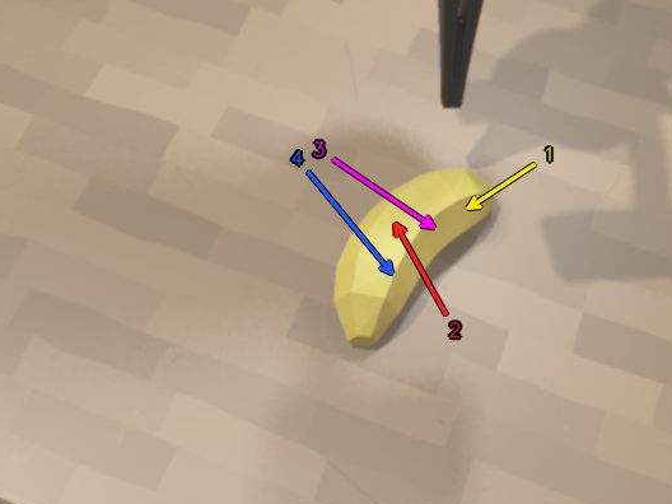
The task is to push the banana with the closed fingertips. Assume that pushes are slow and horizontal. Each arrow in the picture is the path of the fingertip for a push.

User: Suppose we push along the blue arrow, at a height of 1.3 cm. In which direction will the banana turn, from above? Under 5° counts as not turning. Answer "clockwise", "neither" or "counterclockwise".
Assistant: counterclockwise
